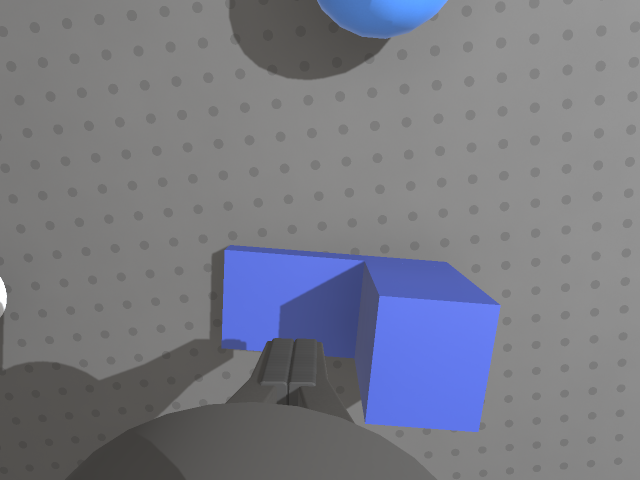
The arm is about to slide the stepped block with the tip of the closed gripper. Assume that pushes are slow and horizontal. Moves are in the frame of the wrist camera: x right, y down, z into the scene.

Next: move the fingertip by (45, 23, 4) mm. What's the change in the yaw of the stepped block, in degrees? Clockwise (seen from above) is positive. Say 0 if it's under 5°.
-20

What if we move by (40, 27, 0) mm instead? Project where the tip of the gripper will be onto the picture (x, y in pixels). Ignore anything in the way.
(386, 413)

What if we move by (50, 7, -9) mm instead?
(414, 376)

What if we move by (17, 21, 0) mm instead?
(332, 399)

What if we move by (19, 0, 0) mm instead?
(337, 352)

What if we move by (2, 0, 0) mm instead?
(299, 352)

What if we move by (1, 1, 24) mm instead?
(299, 341)

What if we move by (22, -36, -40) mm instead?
(353, 280)

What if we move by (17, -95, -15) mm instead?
(334, 124)
